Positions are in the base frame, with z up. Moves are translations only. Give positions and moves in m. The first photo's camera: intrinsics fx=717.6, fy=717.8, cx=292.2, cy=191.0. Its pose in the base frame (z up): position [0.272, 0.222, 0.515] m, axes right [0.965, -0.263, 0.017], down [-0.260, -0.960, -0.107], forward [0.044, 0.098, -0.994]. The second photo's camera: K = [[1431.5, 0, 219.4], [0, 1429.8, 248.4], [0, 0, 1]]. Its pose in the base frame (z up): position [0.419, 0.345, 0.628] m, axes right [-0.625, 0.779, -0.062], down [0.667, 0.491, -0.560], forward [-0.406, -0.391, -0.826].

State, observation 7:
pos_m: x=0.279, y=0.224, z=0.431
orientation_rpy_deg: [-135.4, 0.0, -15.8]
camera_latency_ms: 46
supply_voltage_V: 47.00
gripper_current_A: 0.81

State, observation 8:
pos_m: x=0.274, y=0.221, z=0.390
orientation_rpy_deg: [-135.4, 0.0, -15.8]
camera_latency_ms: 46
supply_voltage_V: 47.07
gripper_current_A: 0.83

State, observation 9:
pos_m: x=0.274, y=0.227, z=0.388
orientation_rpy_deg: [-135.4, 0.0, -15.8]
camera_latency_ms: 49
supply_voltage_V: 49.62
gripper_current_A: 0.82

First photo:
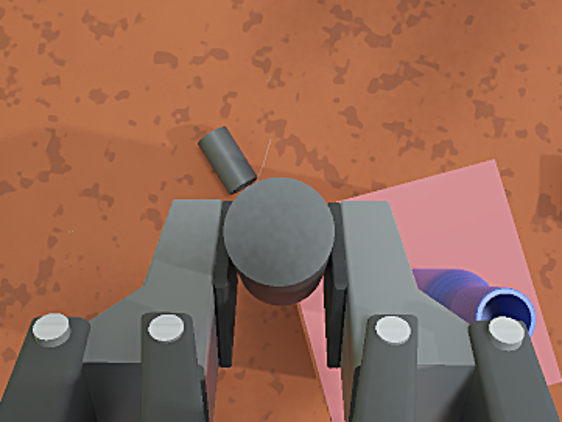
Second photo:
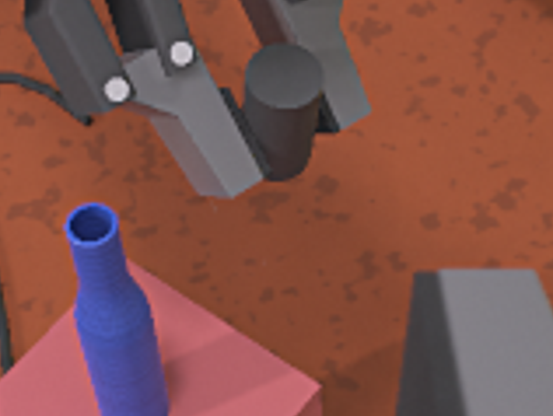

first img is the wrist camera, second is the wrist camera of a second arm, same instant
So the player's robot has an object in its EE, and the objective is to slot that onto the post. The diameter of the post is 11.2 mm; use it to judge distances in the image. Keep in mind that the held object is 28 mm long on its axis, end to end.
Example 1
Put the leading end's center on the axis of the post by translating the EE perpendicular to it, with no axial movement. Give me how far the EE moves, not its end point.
x=0.037, y=-0.021, z=0.000
